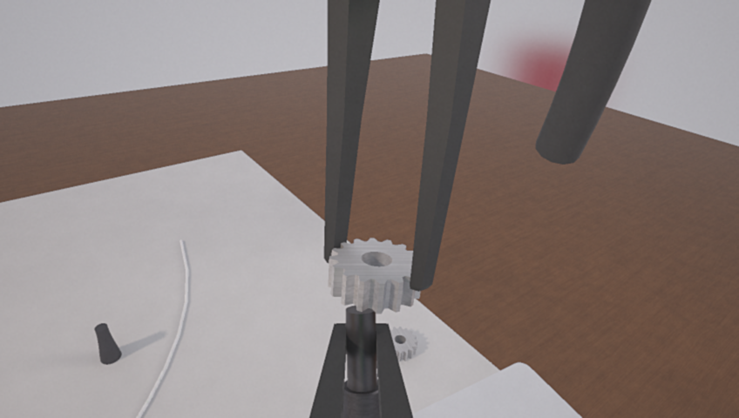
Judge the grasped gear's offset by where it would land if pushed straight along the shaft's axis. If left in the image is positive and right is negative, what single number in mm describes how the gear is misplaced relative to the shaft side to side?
-5.7 mm
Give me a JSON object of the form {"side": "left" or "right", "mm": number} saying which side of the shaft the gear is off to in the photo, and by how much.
{"side": "right", "mm": 5.7}
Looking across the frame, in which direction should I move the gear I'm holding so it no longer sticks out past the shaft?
To the left.
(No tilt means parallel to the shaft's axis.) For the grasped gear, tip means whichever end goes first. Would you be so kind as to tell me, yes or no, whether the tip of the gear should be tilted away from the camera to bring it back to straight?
No
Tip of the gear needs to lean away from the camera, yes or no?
No
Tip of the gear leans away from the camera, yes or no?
Yes
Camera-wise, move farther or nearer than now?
Nearer
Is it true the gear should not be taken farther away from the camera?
Yes
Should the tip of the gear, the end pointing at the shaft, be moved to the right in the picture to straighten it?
Yes
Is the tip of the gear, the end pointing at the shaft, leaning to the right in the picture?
No
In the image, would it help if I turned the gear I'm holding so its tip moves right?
Yes
